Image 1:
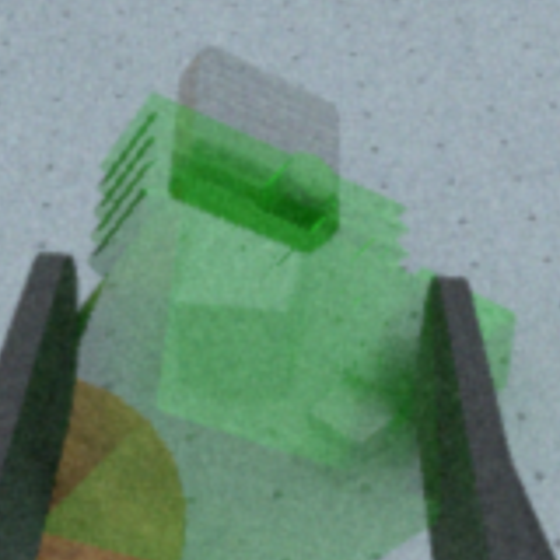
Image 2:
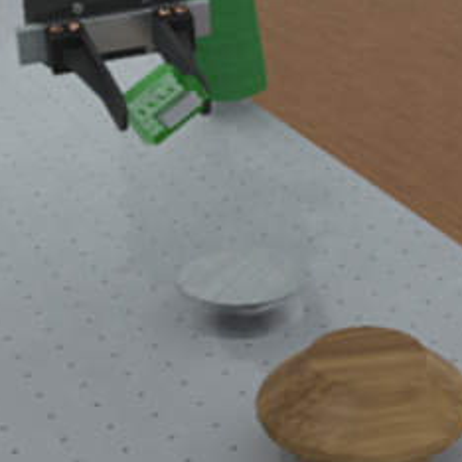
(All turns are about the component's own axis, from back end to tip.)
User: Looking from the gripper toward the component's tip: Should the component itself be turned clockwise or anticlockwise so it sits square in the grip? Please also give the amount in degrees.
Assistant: anticlockwise, 28°
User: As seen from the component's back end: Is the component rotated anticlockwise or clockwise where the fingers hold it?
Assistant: clockwise
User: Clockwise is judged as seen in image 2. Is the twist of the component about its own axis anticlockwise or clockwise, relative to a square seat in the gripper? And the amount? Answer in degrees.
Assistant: anticlockwise, 28°
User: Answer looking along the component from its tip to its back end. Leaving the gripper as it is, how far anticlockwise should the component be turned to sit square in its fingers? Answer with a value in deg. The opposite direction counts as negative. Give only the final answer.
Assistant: -28
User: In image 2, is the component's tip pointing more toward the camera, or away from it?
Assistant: toward
